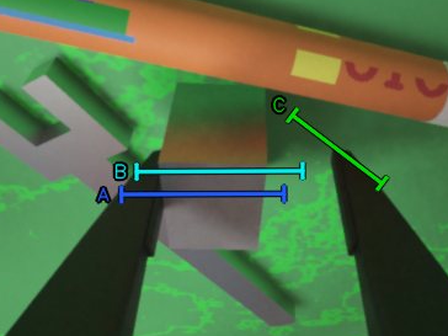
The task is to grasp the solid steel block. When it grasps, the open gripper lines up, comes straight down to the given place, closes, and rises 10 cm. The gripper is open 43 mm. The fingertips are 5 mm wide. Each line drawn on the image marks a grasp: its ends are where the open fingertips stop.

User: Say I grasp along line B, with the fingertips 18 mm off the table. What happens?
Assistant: It's held firmly, and lifts cleanly.
